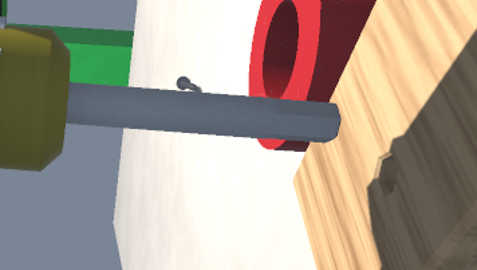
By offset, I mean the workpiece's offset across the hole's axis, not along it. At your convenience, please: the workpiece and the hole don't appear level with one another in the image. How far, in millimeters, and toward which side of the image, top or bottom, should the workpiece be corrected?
Toward the bottom, 7 mm

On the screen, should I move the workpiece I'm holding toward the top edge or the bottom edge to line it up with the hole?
bottom

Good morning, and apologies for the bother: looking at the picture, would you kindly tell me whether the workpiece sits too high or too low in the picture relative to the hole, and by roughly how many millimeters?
Too high, by 7 mm

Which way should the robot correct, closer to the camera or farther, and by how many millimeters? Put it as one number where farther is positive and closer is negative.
+1 mm

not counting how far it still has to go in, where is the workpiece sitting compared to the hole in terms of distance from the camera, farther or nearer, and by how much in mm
nearer, 1 mm
